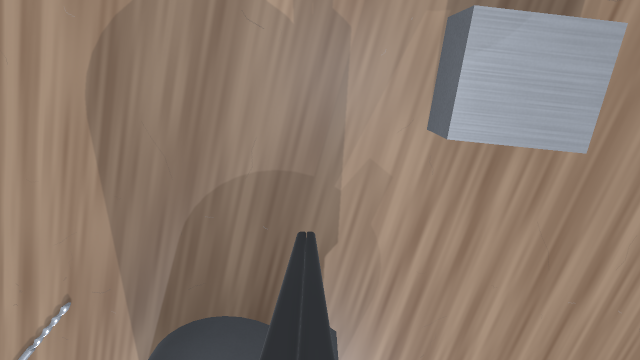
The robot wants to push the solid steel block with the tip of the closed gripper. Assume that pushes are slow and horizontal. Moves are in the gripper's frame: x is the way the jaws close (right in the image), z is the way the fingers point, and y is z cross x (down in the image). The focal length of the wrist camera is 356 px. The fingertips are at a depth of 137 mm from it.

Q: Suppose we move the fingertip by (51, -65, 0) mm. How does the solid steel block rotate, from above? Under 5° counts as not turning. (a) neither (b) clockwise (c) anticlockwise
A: b
